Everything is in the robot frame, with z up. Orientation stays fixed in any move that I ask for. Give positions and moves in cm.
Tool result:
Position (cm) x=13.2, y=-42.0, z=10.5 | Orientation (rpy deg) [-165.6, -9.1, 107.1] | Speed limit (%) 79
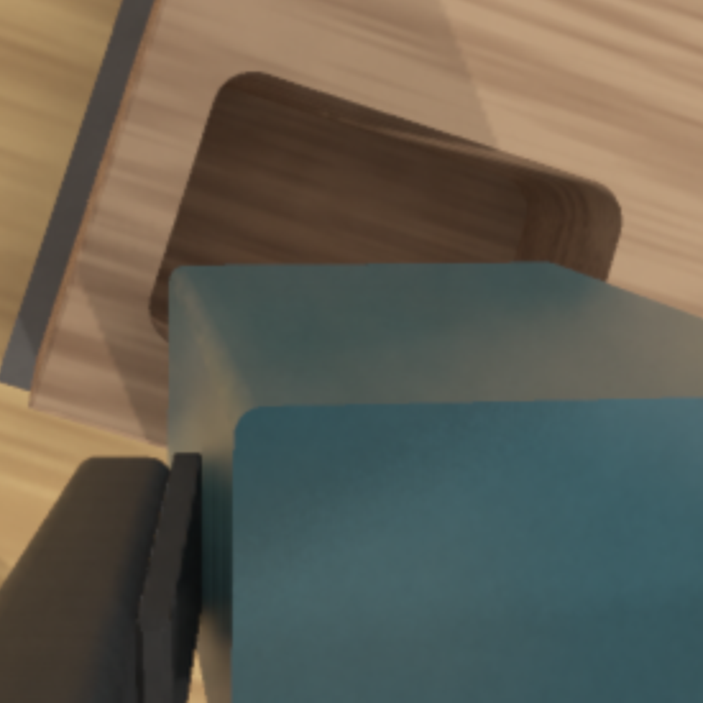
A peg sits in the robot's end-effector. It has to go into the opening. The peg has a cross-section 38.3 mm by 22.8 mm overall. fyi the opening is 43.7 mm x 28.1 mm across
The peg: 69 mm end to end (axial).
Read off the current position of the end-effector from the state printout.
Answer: x=13.2, y=-42.0, z=10.5
